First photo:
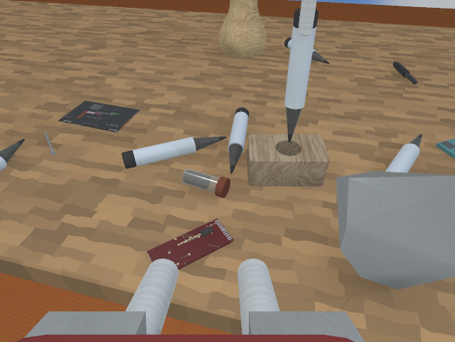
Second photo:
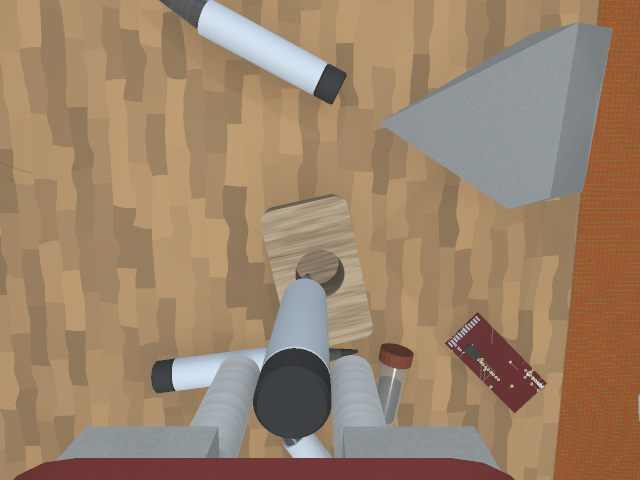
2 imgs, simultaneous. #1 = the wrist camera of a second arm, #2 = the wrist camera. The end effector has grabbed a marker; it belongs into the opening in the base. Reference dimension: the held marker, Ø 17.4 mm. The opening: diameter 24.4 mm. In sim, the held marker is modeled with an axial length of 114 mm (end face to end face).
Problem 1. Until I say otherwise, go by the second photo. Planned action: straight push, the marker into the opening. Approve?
Not yet. Tilt the marker's tail end 3° right, pivoting on its leading end. Shift the marker 6.3 mm right. Then slide it straight in.
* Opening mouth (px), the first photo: (288, 147)
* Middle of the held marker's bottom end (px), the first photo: (289, 142)
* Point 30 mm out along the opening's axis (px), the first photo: (292, 120)
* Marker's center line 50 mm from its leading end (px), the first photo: (295, 92)
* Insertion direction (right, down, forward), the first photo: [0.01, 0.75, 0.67]
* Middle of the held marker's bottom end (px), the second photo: (307, 275)
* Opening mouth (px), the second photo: (320, 274)
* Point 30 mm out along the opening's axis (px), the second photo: (324, 289)
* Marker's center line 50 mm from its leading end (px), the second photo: (303, 309)
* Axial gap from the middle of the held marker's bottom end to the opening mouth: 2.5 mm
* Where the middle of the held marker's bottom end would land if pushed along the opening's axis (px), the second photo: (307, 274)
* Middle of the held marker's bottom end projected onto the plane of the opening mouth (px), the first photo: (288, 144)
